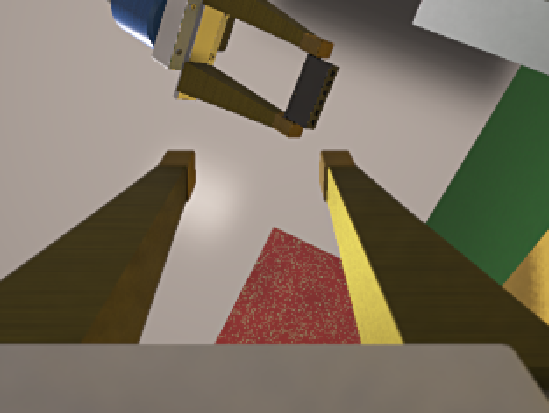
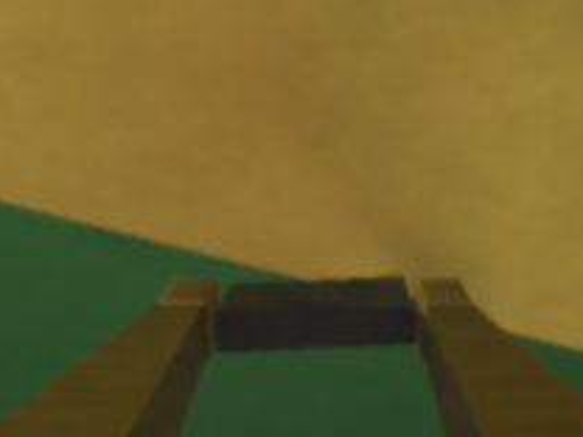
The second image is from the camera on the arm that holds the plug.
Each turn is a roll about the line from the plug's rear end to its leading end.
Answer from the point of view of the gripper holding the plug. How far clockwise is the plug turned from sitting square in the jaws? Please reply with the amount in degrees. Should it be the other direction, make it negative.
-3

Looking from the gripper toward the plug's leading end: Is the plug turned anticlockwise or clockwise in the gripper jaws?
Anticlockwise
